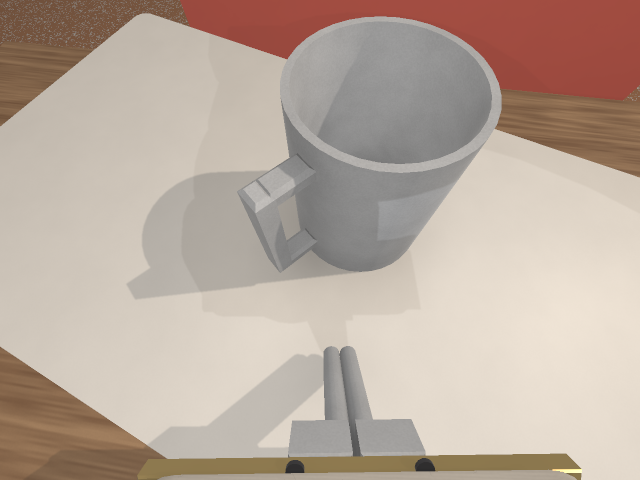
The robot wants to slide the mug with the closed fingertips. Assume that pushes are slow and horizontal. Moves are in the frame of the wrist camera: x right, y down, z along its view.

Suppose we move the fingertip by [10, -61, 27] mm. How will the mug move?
It slides along with almost no turn.
